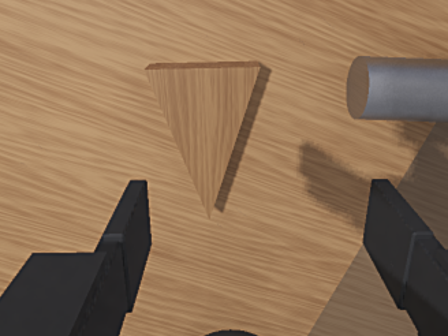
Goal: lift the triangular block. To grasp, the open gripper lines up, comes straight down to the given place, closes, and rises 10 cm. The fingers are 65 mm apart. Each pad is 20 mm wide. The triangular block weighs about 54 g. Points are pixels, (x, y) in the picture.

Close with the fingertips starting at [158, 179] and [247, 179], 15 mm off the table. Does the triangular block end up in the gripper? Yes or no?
Yes
